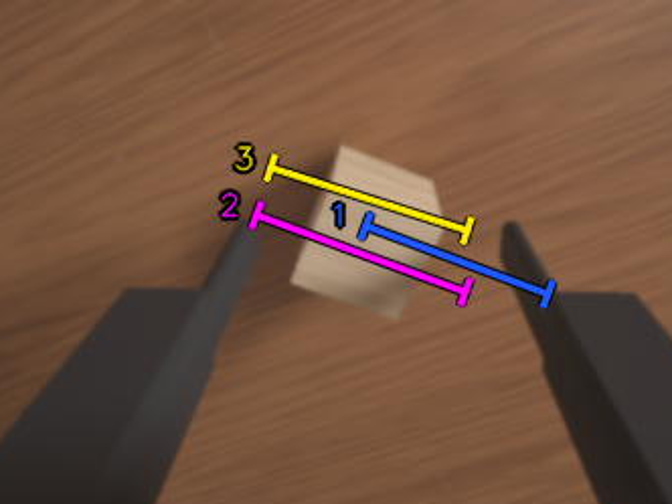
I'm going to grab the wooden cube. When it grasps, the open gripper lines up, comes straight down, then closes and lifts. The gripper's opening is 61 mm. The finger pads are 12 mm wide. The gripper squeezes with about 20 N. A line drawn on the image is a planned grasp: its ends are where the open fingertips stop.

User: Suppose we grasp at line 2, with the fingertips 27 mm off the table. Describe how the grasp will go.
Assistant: It's held firmly, and lifts cleanly.
